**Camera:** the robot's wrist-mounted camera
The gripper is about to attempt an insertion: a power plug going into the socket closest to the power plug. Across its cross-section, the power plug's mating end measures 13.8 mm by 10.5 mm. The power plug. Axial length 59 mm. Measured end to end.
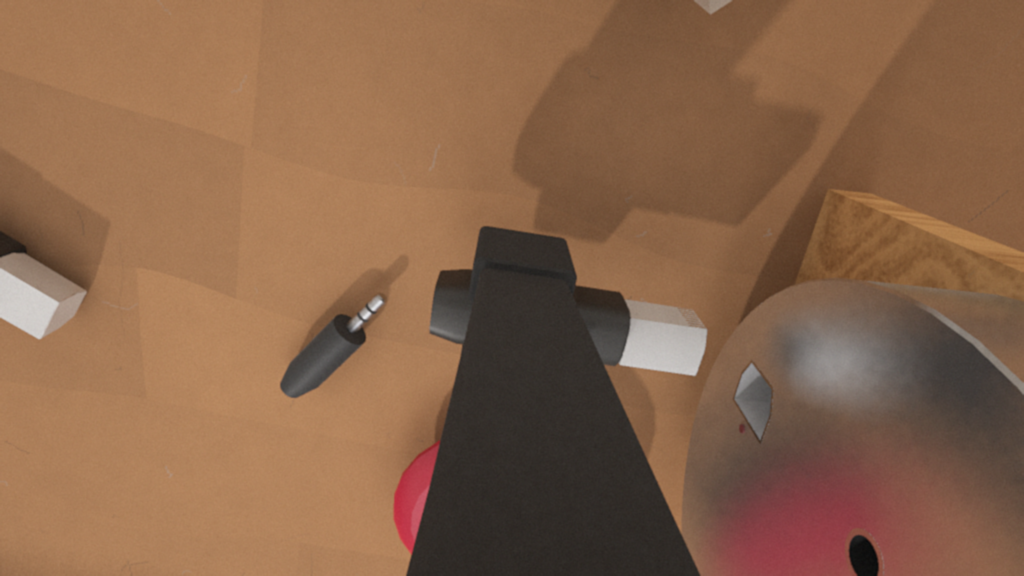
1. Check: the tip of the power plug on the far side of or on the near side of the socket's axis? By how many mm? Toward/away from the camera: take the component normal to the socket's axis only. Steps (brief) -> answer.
Tip at (693, 339), socket at (753, 397)
Gap along the axis ≈ 11.1 mm
Pushed straight in, it lands at (741, 344)
Its miss has a component of 15.1 px to the far side
Scale that way ≈ 2.21 px/mm
Offset = 15.1 / 2.21 = 6.8 mm
Answer: Far side, 6.8 mm
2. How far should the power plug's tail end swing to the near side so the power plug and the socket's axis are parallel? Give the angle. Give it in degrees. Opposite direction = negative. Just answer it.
-3
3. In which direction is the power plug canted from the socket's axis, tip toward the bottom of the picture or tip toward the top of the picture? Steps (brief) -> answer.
Tip at (693, 339)
50 mm back along its center line: (475, 307)
If it were straight, that would be at (474, 317)
The difference has a component of 9.2 px toward the top of the picture
At about 4.49 px/mm, that's 9.2 / 4.49 = 2.0 mm
Its tail end leans asin(2.0 / 50) = 2° that way, so its tip points toward the bottom of the picture
Answer: Down
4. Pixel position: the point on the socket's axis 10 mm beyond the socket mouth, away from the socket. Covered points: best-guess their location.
(707, 392)
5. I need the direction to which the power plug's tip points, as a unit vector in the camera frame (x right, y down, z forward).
[0.99, 0.15, 0.07]
